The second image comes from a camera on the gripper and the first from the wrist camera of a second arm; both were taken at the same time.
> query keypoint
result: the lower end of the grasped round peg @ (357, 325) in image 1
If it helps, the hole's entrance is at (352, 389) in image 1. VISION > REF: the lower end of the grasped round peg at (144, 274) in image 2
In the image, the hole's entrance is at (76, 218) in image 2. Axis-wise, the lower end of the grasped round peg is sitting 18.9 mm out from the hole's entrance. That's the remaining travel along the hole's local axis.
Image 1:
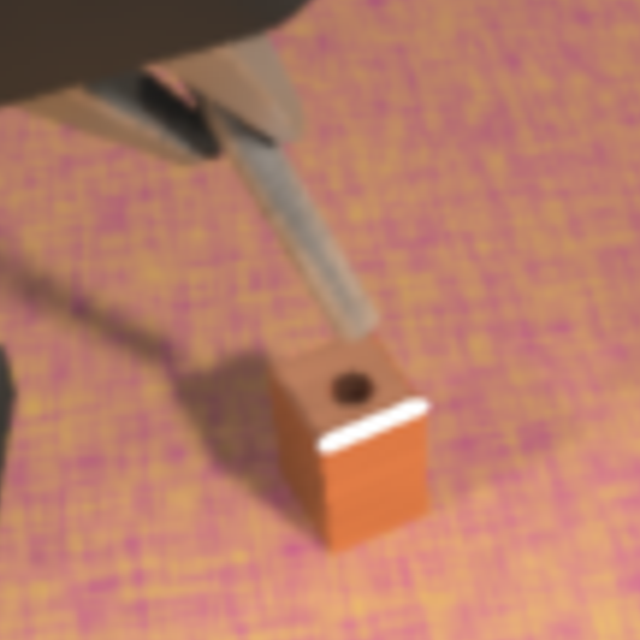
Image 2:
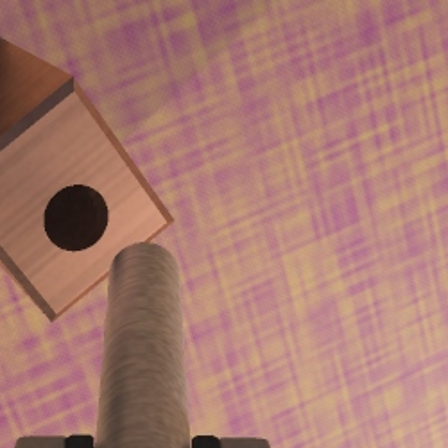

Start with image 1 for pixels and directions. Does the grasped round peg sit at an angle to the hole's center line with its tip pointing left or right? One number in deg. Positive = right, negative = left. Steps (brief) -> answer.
Tip at (357, 325)
30 mm back along its center line: (284, 202)
If it were straight, that would be at (350, 194)
The difference has a component of 66.3 px left
At about 6.26 px/mm, that's 66.3 / 6.26 = 10.6 mm
Its rear end leans asin(10.6 / 30) = 21° that way, so its tip points right
Final answer: 21
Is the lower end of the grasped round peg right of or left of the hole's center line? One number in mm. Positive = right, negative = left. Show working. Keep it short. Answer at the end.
Tip at (357, 325), hole at (352, 389)
Gap along the axis ≈ 18.9 mm
Pushed straight in, it lands at (362, 397)
Its miss has a component of 9.5 px right
Scale that way ≈ 5.52 px/mm
Offset = 9.5 / 5.52 = 1.7 mm
Final answer: 1.7
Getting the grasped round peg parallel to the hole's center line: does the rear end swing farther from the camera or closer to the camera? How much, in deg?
2° closer
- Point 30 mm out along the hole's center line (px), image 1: (344, 270)
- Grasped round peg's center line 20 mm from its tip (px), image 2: (143, 340)
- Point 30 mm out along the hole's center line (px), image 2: (162, 289)
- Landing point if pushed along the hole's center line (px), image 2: (92, 231)
